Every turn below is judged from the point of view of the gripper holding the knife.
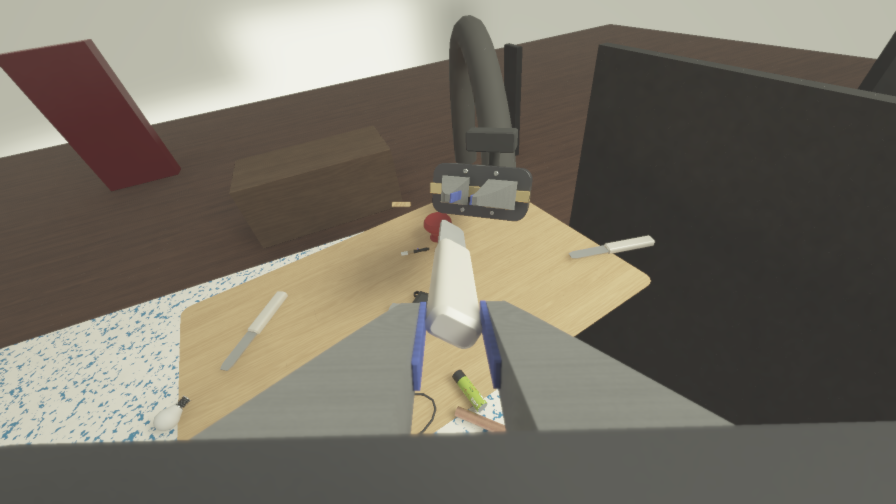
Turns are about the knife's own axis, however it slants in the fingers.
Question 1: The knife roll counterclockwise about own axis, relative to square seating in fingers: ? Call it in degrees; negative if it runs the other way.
-30
